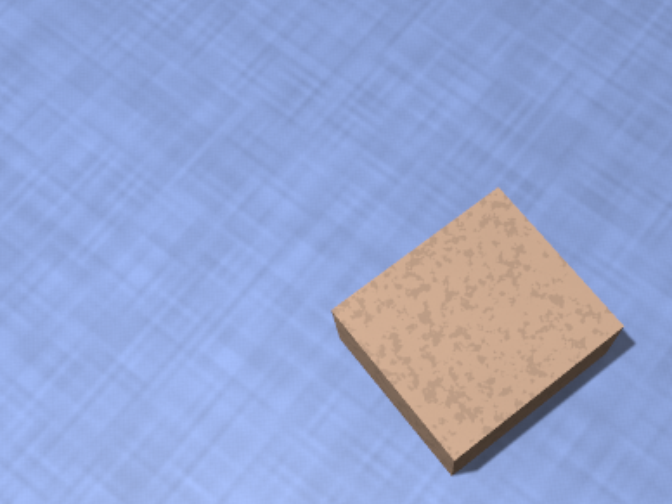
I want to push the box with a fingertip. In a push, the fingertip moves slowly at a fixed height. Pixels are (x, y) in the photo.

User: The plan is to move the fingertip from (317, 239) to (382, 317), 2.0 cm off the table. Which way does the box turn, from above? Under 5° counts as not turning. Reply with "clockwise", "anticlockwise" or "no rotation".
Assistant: anticlockwise
